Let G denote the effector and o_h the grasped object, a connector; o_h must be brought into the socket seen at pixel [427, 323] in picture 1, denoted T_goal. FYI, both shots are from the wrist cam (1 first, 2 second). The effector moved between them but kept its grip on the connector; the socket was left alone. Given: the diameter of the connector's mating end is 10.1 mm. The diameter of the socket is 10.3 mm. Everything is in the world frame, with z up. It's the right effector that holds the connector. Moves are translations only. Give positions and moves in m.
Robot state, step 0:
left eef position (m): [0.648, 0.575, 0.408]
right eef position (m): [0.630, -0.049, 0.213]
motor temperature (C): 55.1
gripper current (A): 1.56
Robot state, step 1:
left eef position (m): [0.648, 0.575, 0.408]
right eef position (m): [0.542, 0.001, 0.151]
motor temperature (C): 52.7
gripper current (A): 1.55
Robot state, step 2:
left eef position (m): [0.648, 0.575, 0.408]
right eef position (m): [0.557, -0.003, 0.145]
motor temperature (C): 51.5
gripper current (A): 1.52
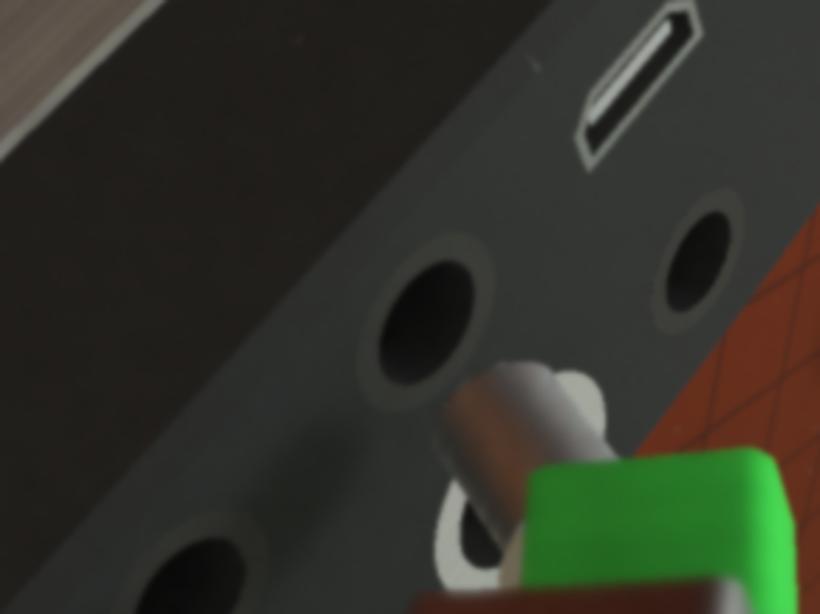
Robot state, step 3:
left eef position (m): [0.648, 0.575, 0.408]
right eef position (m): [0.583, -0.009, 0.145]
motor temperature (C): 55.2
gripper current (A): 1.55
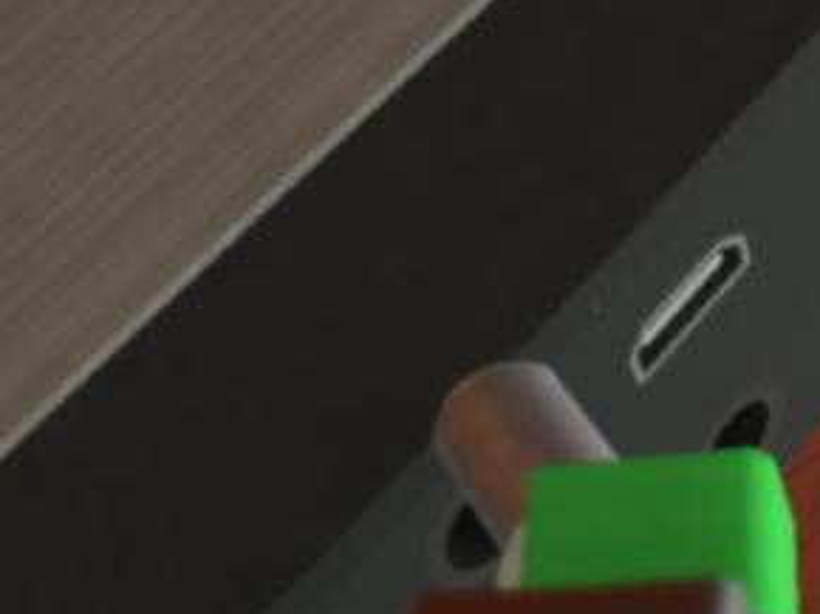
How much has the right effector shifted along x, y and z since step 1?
[0.041, -0.010, -0.006]
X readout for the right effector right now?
0.583 m
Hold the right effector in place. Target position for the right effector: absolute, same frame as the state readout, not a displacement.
[0.583, -0.009, 0.145]
